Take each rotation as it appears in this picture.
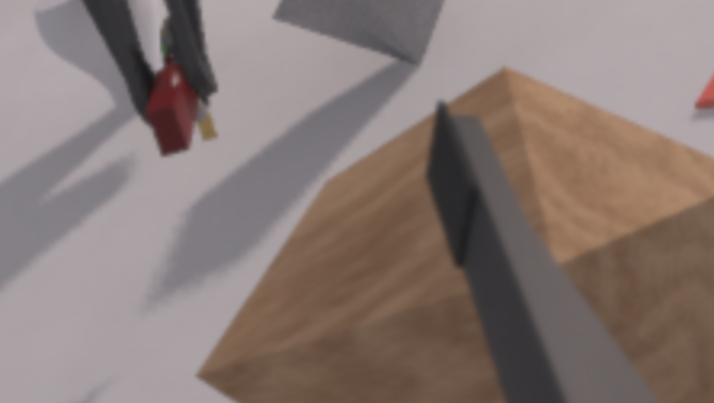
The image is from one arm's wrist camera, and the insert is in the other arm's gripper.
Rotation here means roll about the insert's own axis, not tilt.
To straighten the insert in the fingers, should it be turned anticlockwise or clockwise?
anticlockwise
